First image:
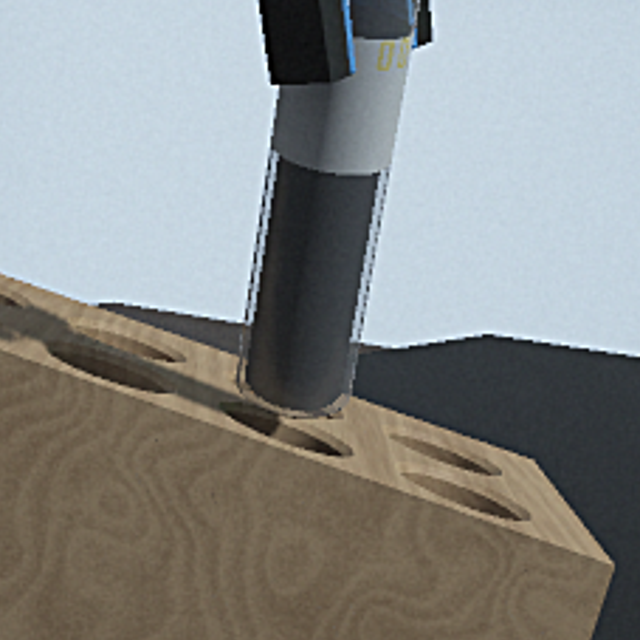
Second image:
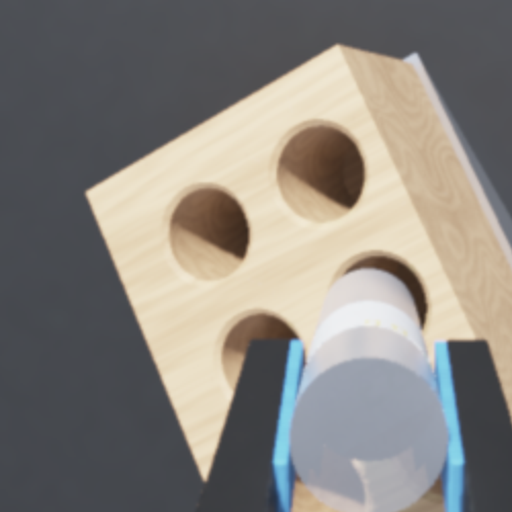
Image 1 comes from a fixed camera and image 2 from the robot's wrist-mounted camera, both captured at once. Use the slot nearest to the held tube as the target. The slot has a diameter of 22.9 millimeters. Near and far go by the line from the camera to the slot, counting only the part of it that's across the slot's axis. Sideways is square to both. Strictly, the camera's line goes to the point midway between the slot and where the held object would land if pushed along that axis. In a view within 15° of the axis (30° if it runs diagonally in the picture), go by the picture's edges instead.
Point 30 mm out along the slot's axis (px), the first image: [339, 270]
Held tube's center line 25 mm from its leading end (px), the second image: [368, 337]
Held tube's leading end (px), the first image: [292, 391]

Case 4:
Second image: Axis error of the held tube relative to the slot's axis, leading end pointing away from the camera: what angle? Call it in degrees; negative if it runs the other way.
20

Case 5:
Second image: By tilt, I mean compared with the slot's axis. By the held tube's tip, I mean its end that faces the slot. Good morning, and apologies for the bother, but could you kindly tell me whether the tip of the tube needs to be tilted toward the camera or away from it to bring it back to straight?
Toward
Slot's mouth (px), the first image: [286, 428]
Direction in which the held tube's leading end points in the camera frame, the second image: [0.00, 0.00, 1.00]
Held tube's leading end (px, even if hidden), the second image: [368, 315]
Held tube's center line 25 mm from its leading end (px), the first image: [312, 265]
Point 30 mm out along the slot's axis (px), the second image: [323, 327]
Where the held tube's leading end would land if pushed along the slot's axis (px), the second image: [379, 311]

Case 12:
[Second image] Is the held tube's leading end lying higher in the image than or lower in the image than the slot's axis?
Lower

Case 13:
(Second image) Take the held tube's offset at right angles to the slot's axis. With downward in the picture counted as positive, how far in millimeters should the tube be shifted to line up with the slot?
-1.1 mm
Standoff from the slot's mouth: 6.6 mm
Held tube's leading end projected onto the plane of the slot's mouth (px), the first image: [280, 426]
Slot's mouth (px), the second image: [377, 306]
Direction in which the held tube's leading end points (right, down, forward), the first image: [-0.13, 0.94, 0.30]

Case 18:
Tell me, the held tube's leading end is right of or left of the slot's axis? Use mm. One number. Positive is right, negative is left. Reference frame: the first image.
-1.1

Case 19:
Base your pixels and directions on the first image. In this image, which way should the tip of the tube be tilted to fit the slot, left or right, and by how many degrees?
Left, 8 degrees
